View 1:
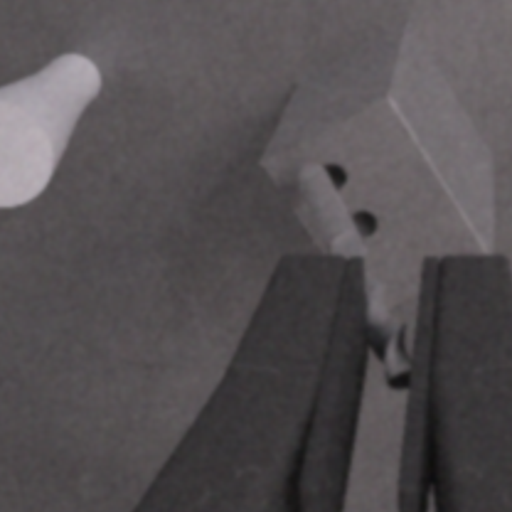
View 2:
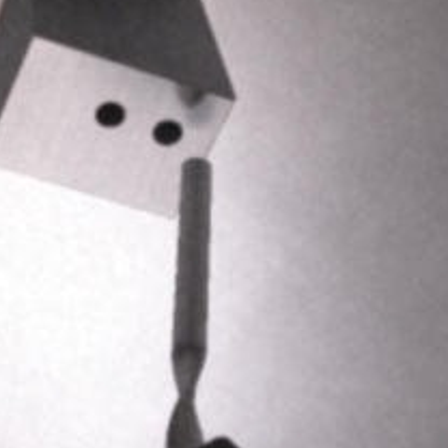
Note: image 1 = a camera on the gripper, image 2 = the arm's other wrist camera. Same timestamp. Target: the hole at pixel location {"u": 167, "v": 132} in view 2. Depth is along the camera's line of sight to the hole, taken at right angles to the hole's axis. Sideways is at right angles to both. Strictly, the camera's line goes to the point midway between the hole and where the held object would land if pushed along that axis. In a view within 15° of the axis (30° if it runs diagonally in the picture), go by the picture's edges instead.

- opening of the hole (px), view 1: (332, 177)
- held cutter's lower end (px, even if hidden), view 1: (312, 177)
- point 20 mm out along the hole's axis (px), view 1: (314, 230)
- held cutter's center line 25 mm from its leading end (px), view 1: (337, 229)
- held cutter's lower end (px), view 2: (197, 165)
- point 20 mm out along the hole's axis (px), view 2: (184, 208)
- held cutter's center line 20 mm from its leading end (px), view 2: (192, 274)
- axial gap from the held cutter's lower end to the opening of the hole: 7.5 mm
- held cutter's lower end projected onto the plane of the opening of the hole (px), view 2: (190, 138)
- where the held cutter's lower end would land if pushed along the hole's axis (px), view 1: (318, 159)

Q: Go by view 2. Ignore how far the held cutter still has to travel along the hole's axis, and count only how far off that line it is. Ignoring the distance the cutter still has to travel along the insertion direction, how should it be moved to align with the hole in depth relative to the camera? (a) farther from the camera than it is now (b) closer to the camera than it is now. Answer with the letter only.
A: b

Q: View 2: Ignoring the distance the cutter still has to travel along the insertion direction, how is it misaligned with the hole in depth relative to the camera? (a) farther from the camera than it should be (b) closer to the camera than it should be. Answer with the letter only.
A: a

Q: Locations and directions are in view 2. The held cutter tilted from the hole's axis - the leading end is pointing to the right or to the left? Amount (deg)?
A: 13° right

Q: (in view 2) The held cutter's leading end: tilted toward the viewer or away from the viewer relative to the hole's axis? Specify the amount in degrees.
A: 13° toward

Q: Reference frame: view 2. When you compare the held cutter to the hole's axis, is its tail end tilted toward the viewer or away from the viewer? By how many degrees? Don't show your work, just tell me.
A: 13° away

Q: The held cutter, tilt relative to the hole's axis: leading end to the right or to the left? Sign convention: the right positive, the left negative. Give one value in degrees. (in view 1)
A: -14
